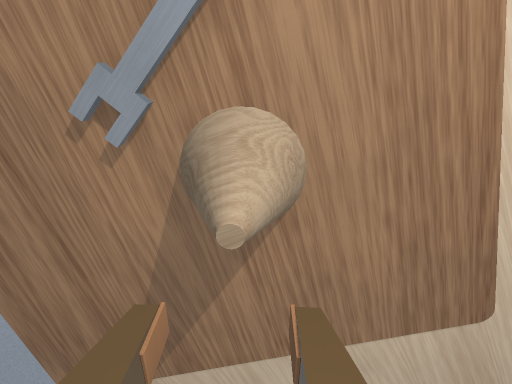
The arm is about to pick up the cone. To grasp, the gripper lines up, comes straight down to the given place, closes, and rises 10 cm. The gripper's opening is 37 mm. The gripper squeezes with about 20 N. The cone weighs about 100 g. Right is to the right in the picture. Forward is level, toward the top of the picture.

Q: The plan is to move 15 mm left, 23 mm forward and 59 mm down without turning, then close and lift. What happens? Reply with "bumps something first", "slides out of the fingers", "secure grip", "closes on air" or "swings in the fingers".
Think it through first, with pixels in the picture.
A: Open fingertips: (167, 177) and (248, 177)
Their height above the table: 58 mm
Way in: a finger hits the cone at (248, 195).
Answer: bumps something first

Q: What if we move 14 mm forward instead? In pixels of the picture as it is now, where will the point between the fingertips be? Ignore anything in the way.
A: (226, 281)

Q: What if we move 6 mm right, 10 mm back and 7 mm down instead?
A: (249, 326)

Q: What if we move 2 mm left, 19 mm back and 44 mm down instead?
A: (236, 275)

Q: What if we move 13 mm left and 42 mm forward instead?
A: (171, 190)

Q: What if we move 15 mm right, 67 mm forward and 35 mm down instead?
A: (278, 78)

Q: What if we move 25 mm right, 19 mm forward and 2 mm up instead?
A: (318, 271)

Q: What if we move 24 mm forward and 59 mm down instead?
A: (240, 176)
